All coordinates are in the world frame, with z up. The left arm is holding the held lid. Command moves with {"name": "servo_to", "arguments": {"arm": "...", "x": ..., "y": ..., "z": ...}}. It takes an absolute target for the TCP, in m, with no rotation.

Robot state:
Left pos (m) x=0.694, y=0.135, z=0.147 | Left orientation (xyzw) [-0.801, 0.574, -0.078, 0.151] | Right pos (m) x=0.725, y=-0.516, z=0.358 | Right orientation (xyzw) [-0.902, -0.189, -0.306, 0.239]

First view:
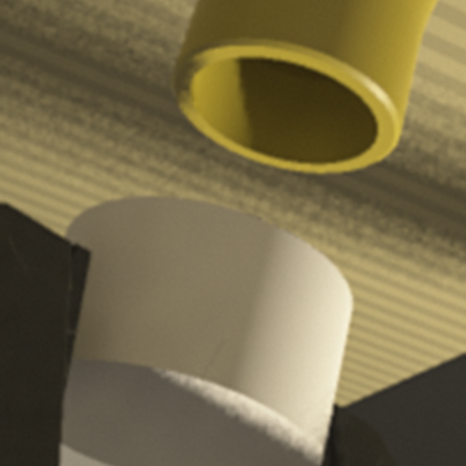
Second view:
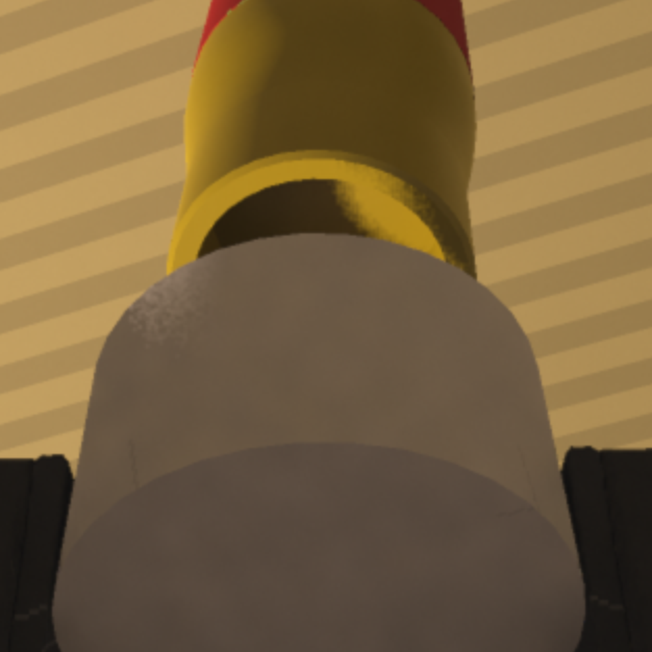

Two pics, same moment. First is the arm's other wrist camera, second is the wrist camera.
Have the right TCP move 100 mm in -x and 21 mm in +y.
{"name": "servo_to", "arguments": {"arm": "right", "x": 0.625, "y": -0.495, "z": 0.358}}
